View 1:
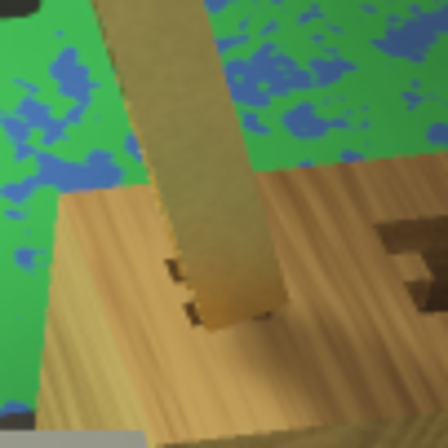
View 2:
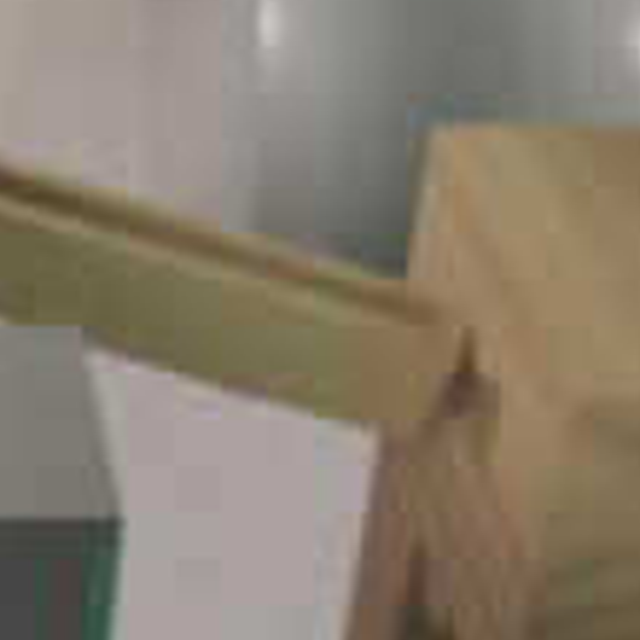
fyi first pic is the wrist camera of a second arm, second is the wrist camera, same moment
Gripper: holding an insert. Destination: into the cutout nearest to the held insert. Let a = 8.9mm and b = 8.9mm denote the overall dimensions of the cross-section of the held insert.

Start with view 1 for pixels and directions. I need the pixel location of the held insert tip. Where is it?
[236, 291]
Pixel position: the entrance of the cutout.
[224, 287]
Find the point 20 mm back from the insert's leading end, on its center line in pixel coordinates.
[193, 155]
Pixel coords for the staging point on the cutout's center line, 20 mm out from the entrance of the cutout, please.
[250, 141]
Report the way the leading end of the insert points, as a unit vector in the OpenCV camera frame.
[0.33, 0.68, 0.65]
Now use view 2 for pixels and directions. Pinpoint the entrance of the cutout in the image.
[474, 401]
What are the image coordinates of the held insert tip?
[421, 366]
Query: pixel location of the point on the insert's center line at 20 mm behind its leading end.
[188, 295]
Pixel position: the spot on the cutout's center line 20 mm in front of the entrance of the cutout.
[212, 397]
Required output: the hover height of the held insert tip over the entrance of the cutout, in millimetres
3 mm
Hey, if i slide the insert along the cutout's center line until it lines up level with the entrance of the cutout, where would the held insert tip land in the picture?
[462, 367]
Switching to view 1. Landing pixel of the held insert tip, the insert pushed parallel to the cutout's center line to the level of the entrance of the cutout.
[231, 313]
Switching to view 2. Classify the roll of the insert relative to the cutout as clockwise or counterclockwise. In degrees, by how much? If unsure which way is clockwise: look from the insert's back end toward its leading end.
0°
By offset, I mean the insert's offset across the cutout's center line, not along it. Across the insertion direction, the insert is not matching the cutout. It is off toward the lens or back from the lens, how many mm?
Back from the lens, 3 mm.
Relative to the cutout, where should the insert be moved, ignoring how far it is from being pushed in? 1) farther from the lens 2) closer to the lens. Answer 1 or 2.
2
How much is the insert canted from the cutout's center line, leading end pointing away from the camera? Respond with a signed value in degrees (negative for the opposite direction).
13
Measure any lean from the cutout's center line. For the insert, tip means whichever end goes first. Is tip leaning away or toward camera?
away
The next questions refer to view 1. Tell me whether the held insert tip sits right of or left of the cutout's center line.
Right
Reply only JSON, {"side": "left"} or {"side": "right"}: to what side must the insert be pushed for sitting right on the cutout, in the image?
{"side": "left"}
